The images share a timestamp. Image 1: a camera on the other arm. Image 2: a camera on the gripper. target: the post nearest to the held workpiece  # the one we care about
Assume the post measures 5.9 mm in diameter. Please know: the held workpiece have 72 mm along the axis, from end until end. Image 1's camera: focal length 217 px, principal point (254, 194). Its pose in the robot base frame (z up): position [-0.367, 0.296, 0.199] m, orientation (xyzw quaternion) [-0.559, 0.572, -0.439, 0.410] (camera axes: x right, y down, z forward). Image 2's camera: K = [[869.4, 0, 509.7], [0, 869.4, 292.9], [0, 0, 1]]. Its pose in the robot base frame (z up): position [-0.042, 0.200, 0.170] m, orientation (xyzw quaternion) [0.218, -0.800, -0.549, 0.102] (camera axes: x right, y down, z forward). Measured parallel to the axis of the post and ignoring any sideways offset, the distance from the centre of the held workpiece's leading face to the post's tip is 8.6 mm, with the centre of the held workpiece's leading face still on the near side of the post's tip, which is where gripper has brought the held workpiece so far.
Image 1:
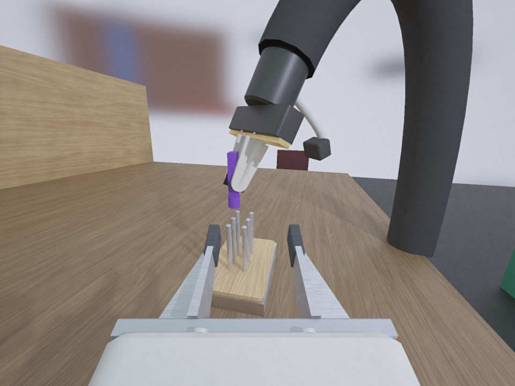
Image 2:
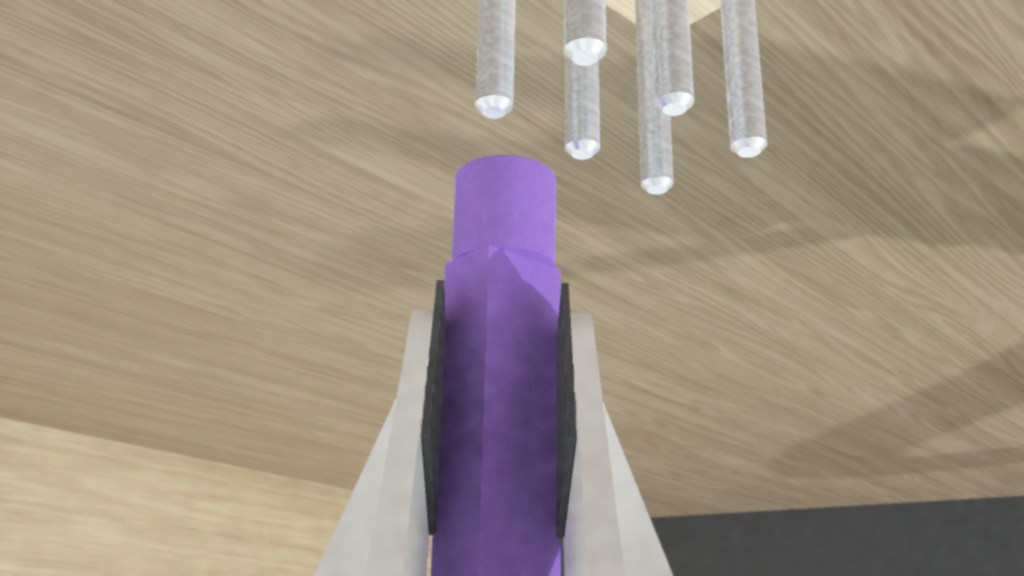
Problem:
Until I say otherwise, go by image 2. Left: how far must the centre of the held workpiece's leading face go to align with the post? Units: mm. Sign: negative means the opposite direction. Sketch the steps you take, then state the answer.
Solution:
Leading end at (505, 178), post at (493, 112)
Gap along the axis ≈ 8.6 mm
Pushed straight on, it lands at (506, 129)
Its miss has a component of 13.2 px right
Scale that way ≈ 6.31 px/mm
Offset = 13.2 / 6.31 = 2.1 mm
Answer: 2.1

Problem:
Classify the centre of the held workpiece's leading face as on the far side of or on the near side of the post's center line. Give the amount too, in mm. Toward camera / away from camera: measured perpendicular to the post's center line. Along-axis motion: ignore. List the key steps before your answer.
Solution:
Image 2: leading end at (505, 178), post at (493, 112)
Image 1: leading end at (234, 206), post at (237, 211)
Let g be the gap along the axis, d the offset away from image 2's camera, and s the offset to the right in image 2
s ≈ 2.1 mm
In image 2 it looks 10.1 mm out along the axis: 0.86 g + 0.52 d = 10.1
In image 1 it looks -4.0 mm across the axis (right is positive): -0.92 d + 0.4 s = -4.0
Solving: g = 8.6 mm, d = 5.3 mm
Answer: 5.3 mm to the far side

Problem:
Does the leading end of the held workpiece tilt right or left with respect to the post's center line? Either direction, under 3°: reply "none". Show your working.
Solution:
Leading end at (505, 178)
50 mm back along its center line: (497, 501)
If it were straight, that would be at (497, 501)
The difference has a component of 0.0 px left
At about 7.19 px/mm, that's 0.0 / 7.19 = 0.0 mm
Its back end leans asin(0.0 / 50) = 0° that way
Answer: none
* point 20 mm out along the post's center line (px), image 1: (237, 197)
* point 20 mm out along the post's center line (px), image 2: (490, 230)
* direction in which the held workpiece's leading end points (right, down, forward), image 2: [0.02, -0.94, 0.33]
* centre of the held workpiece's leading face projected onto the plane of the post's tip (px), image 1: (234, 212)

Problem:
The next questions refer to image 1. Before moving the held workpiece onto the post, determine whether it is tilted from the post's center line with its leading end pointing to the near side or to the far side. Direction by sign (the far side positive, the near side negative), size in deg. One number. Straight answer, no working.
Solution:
0
